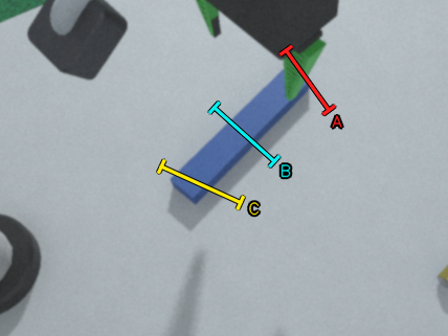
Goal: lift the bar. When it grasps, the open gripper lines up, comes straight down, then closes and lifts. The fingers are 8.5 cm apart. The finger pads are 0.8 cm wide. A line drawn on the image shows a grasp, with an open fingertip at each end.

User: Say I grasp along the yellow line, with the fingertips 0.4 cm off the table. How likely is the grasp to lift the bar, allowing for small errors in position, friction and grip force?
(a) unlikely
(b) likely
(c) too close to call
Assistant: b
